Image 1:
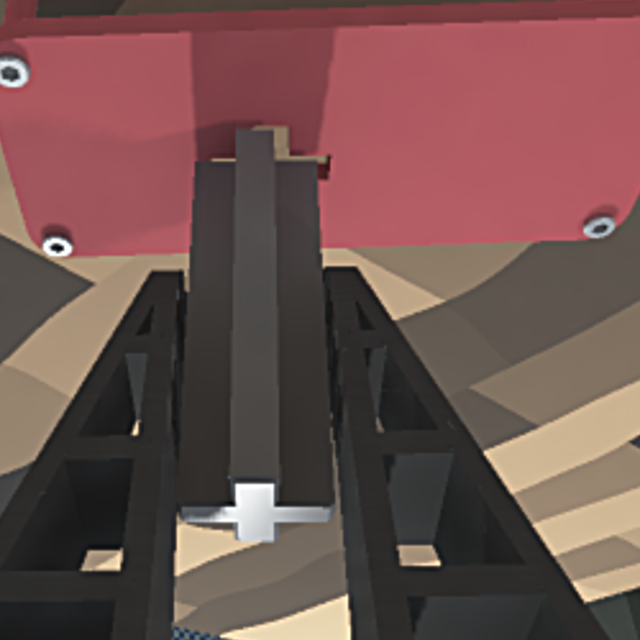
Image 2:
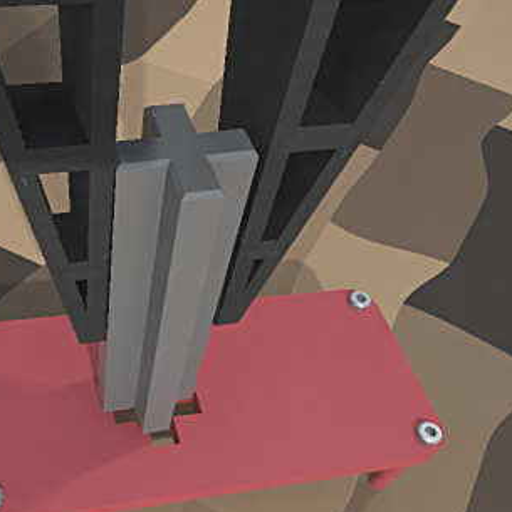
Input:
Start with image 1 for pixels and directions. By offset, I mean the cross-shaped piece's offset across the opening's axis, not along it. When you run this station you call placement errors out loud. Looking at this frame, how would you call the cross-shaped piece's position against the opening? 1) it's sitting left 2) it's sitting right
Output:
1
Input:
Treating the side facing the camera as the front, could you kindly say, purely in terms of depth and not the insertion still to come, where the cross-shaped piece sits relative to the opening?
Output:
In front of it
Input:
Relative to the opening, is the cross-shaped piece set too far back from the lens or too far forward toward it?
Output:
Too far forward toward the lens, 2.5 mm.
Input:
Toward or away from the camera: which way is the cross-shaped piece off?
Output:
Toward the camera
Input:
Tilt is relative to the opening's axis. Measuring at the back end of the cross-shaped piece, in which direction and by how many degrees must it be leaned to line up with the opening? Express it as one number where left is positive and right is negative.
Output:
-3°
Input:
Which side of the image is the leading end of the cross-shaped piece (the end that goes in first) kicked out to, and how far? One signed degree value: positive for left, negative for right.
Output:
-3°
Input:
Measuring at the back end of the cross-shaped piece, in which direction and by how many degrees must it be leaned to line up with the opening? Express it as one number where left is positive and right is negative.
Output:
-3°
